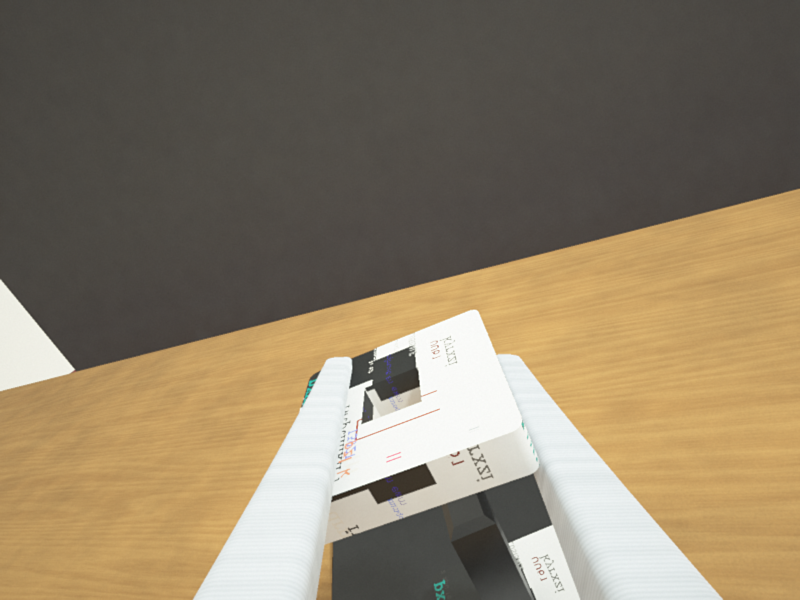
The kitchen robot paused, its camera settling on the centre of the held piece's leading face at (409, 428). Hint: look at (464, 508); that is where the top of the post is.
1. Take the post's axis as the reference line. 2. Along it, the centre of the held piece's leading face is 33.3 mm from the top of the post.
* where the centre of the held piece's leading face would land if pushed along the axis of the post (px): (460, 526)
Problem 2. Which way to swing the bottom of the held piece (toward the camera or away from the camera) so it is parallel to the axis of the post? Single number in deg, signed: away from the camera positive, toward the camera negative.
1.0
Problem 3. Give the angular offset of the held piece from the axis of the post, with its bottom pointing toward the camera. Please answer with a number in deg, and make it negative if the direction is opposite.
1.0
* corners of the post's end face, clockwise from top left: (446, 502), (475, 490), (483, 514), (453, 527)
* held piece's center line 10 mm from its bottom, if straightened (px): (392, 394)
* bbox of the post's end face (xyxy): [446, 490, 483, 527]
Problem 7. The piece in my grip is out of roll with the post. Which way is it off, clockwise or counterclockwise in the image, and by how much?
Clockwise, by 5.9°.
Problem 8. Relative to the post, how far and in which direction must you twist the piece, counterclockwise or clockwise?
Twist it 5.9° counterclockwise.
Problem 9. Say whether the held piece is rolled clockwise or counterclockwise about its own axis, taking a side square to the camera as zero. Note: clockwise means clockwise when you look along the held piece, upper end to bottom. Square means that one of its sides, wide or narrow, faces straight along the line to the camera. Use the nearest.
clockwise
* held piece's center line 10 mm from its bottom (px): (391, 394)
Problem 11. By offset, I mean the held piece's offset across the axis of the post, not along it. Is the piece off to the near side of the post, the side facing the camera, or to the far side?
near
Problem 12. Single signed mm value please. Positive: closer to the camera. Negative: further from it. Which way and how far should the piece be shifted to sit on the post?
-4.3
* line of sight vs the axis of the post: 43.4°
